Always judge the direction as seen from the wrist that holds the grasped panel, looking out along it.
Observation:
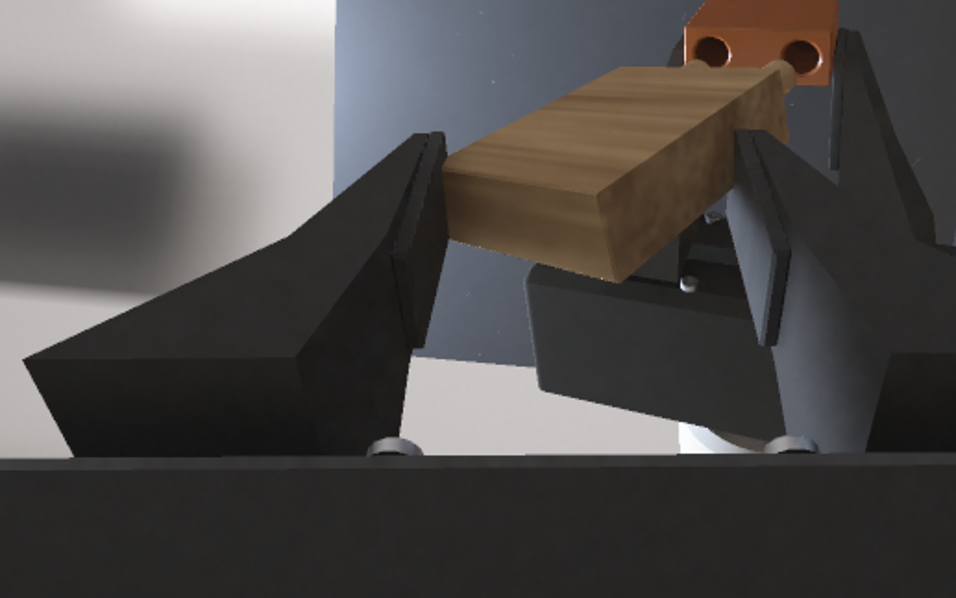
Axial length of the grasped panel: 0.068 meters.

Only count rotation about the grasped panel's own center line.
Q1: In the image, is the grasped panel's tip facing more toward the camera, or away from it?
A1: away

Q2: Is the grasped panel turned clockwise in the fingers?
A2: no

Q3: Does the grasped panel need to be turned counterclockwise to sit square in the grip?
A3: no
